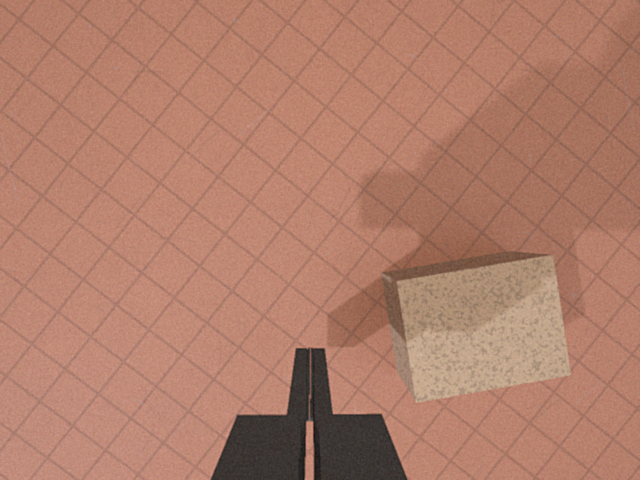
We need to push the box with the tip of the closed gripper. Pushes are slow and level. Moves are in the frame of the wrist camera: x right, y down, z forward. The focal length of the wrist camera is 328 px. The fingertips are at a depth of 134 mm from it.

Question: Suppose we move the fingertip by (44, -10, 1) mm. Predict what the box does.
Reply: It slides along with almost no turn.

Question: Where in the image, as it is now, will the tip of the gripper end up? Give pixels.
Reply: (417, 341)
